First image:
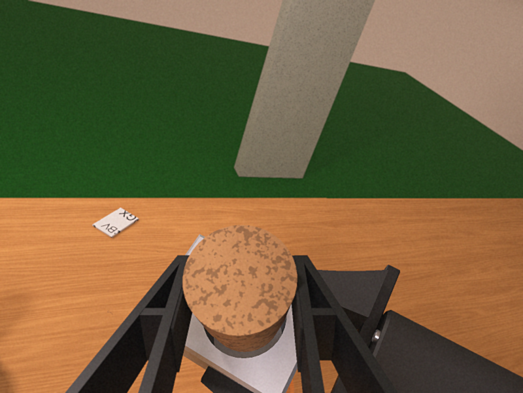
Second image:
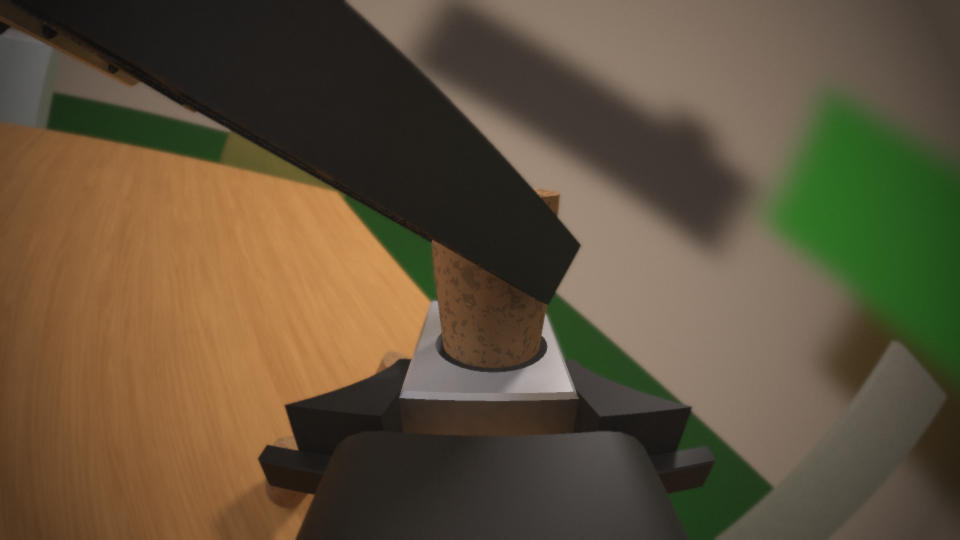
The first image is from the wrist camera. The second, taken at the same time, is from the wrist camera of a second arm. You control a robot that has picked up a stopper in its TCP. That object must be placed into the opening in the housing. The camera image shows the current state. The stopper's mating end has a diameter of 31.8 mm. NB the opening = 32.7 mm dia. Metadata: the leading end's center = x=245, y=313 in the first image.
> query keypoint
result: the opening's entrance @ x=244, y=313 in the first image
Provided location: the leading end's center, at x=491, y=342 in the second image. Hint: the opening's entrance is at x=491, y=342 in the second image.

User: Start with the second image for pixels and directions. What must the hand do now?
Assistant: It's lined up and straight, so guide it straight in.
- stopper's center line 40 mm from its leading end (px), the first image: x=240, y=280
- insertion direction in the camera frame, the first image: [0.00, 0.50, 0.87]
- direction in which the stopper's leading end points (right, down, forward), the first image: [0.00, 0.50, 0.87]
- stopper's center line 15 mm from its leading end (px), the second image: x=492, y=294
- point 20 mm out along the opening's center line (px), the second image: x=493, y=277
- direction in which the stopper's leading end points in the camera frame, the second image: [-0.01, 0.96, 0.29]
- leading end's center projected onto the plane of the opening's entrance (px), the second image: x=491, y=343
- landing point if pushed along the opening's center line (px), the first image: x=245, y=313
